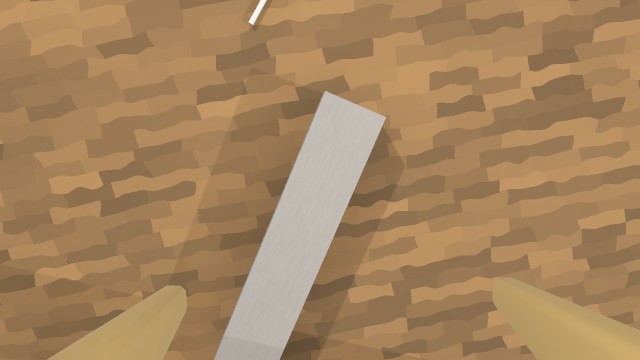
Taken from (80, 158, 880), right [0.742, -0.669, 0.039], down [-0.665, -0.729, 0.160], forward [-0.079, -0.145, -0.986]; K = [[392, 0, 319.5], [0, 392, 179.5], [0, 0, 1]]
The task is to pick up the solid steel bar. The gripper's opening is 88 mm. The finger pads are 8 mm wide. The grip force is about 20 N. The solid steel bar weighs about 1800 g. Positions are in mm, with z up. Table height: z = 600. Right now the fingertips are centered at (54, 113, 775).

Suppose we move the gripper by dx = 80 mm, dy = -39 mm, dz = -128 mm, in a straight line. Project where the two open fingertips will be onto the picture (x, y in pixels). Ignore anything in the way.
(390, 159) and (533, 157)

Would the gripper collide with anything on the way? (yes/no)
no
